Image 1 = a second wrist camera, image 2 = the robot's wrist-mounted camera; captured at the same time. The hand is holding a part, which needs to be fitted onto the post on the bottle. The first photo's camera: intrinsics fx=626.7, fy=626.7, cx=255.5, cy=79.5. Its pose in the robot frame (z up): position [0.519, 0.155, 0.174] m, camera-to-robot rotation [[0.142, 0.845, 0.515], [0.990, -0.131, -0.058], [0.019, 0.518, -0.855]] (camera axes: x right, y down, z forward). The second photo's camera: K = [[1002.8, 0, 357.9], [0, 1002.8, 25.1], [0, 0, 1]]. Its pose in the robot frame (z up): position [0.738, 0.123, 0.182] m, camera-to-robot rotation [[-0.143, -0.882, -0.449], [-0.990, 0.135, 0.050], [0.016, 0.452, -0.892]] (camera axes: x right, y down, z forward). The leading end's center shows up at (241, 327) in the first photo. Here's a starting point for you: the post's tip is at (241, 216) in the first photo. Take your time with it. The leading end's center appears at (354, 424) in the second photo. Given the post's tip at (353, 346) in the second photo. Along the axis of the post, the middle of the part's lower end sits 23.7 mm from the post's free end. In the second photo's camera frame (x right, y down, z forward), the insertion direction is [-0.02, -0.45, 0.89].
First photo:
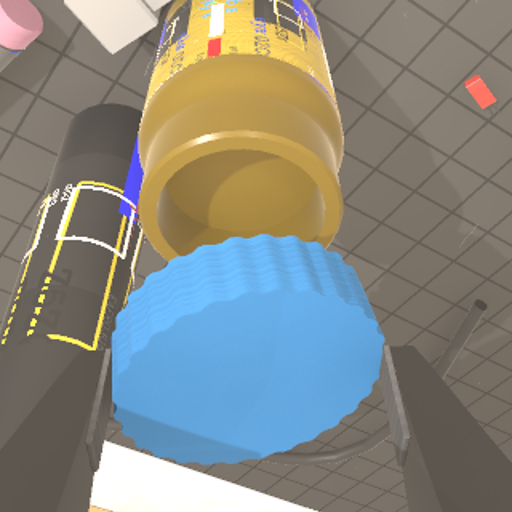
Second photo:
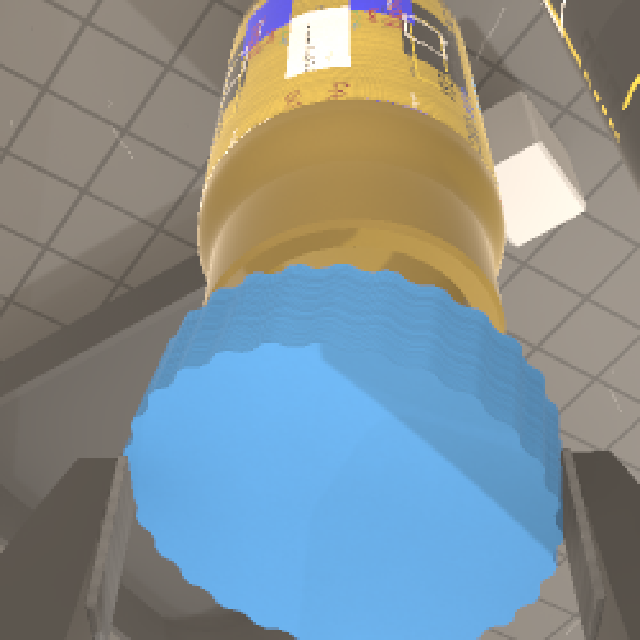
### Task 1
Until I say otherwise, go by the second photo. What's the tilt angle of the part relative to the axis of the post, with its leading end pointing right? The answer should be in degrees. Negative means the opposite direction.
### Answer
11
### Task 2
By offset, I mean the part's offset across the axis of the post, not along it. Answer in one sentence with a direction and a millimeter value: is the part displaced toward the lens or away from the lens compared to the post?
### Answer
It is displaced 9.4 mm toward the lens.
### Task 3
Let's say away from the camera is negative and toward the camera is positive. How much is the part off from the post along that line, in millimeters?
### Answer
+9.4 mm
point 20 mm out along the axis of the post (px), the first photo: (240, 283)
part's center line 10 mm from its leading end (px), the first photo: (251, 370)
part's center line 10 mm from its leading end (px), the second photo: (340, 488)
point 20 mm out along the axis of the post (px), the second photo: (355, 451)
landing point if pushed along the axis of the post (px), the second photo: (352, 300)
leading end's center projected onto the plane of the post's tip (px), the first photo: (241, 245)
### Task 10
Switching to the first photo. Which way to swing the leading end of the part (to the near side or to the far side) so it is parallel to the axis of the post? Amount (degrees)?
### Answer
0°
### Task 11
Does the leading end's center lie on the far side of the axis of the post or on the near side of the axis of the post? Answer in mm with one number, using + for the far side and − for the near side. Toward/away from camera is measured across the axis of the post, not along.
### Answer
9.4
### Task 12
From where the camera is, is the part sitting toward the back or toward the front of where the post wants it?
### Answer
back
